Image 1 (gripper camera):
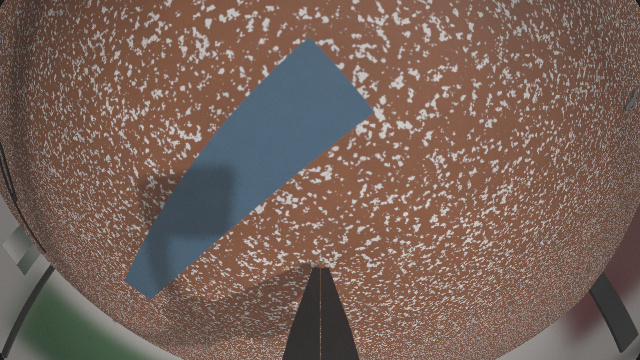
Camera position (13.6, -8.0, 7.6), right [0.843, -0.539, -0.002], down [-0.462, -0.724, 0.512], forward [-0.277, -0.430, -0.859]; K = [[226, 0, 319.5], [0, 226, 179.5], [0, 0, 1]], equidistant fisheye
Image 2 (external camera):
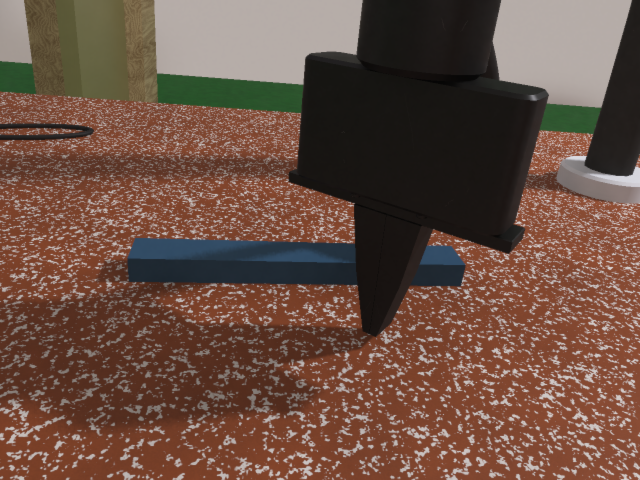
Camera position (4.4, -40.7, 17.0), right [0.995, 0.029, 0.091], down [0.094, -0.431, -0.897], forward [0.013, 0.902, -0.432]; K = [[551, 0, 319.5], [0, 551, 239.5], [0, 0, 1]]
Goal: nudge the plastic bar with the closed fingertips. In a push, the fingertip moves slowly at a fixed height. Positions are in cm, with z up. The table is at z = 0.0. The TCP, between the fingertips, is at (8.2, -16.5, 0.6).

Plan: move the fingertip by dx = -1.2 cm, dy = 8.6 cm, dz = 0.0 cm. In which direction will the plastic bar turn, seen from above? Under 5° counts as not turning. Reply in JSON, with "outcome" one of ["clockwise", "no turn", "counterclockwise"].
{"outcome": "counterclockwise"}

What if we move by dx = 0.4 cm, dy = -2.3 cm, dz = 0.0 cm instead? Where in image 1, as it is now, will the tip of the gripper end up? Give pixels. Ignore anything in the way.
(348, 291)

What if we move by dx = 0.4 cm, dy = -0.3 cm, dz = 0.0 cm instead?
(329, 275)
